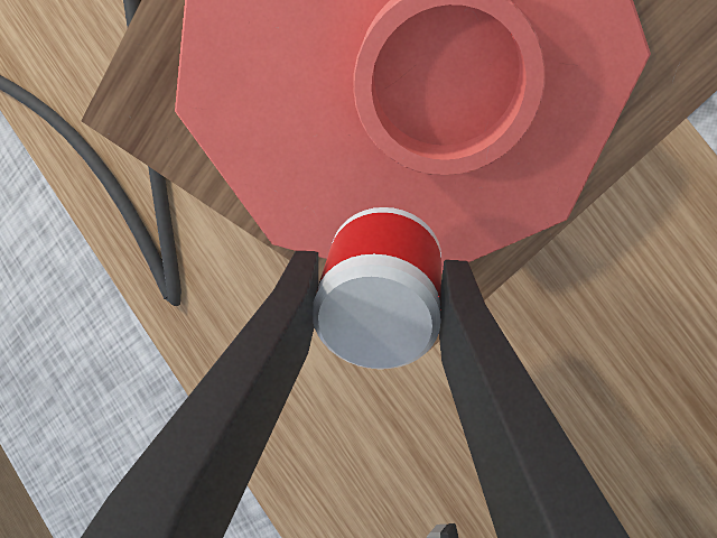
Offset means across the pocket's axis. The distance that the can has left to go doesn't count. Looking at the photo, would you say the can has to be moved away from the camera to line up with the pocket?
No

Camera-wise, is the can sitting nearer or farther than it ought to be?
farther

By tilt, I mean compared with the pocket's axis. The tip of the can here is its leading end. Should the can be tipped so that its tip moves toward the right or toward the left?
Its tip should move toward the left.

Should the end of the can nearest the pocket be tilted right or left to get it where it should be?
left

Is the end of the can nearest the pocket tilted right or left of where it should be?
right

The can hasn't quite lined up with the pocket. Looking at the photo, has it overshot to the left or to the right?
It has overshot to the left.

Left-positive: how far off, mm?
16.5 mm
